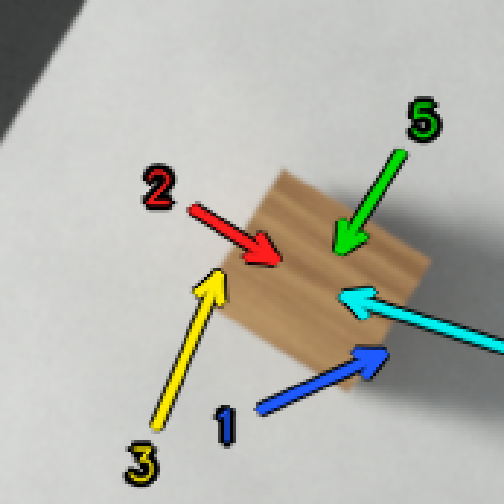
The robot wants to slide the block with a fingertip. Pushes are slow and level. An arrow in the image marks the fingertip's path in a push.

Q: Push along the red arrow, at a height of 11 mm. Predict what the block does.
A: It slides along with almost no turn.
